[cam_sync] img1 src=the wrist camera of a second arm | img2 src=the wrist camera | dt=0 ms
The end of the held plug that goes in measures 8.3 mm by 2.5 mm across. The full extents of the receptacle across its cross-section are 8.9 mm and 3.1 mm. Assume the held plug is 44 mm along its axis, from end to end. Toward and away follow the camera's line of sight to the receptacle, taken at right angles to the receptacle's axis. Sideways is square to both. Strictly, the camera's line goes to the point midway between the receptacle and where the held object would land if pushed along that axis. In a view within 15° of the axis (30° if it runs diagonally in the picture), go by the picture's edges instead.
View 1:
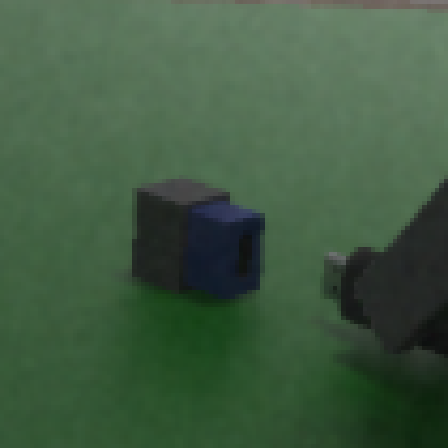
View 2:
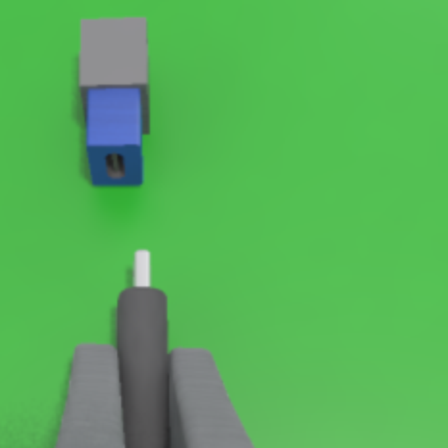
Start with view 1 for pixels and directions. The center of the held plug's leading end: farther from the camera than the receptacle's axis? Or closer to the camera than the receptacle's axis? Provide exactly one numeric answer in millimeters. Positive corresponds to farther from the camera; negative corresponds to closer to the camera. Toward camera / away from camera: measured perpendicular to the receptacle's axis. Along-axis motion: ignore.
+3.8
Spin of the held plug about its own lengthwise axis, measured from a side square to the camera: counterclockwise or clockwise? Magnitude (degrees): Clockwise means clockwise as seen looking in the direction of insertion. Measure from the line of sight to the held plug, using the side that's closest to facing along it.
Can't tell exactly from this view: probably between 13° counterclockwise and 45° counterclockwise. A closer look or another angle would help.
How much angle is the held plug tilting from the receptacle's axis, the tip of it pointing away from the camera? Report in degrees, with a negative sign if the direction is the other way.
0
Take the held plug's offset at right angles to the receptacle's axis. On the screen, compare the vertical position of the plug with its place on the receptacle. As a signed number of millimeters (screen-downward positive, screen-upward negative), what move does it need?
+1.9 mm
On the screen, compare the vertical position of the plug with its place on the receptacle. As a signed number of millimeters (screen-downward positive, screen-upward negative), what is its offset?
-1.9 mm
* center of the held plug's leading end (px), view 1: (327, 273)
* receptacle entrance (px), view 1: (244, 256)
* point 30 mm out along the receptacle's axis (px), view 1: (361, 297)
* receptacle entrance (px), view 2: (115, 165)
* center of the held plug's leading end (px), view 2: (141, 259)
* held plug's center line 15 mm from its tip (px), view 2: (141, 350)
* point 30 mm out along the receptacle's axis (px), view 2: (113, 337)
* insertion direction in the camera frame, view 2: [0.07, -0.86, 0.50]
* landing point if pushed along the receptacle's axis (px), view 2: (140, 165)
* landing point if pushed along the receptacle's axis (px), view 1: (261, 251)
